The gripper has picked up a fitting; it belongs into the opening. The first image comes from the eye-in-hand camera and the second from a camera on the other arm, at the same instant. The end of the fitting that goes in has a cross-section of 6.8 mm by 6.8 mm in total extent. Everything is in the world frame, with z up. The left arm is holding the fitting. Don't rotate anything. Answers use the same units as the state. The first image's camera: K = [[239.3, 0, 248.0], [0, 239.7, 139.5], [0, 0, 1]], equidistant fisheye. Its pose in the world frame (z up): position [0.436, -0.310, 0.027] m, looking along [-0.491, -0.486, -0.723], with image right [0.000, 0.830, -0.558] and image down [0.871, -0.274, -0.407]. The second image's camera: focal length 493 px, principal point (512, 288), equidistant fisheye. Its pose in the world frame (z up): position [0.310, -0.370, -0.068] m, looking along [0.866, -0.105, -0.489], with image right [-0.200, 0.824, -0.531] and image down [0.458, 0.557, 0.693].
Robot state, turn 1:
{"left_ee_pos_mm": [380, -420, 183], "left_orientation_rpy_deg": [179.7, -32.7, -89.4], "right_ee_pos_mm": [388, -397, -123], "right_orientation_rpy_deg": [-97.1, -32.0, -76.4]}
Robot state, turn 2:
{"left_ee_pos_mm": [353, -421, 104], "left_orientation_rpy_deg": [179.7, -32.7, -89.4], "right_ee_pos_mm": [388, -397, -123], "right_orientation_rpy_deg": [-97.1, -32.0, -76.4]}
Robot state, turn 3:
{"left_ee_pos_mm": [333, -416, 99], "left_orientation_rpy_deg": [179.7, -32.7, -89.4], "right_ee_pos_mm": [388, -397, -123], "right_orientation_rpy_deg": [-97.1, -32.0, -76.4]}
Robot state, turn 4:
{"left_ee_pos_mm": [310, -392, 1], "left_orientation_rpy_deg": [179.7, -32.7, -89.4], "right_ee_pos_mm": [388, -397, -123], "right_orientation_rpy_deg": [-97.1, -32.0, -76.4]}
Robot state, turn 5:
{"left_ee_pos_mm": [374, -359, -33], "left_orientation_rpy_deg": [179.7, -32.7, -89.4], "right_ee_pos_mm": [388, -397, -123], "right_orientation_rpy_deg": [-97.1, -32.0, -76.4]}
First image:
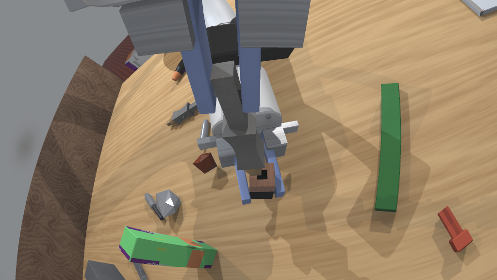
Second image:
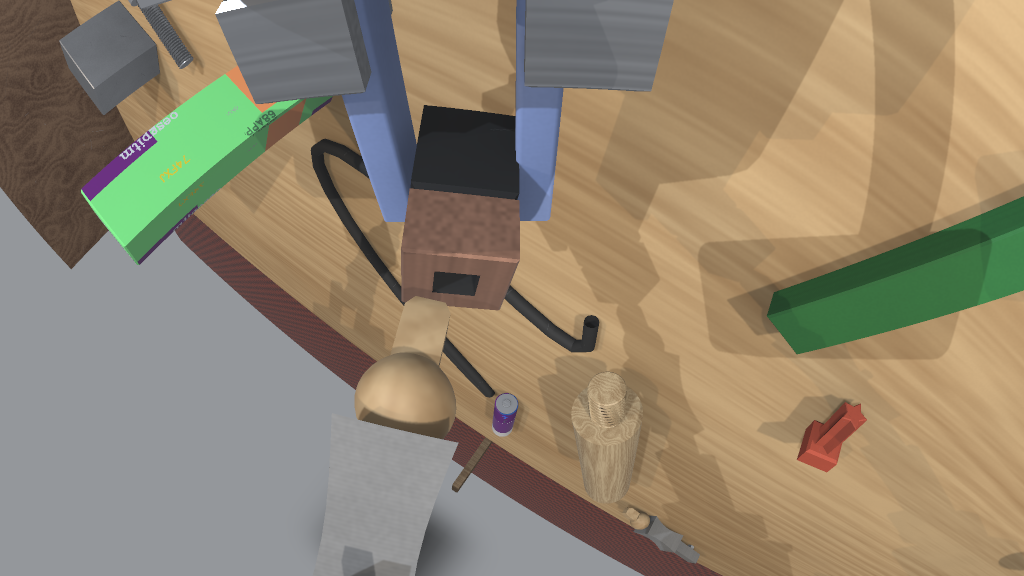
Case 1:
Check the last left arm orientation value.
[179.7, -32.7, -89.4]
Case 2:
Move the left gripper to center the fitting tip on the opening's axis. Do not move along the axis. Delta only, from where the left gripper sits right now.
[0, 3, -2]
